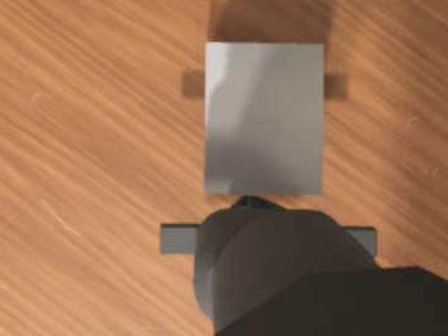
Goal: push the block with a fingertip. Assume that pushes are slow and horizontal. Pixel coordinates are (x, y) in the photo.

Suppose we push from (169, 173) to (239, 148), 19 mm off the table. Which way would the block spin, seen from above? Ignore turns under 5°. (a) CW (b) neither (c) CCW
c

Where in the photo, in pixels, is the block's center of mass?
(256, 115)
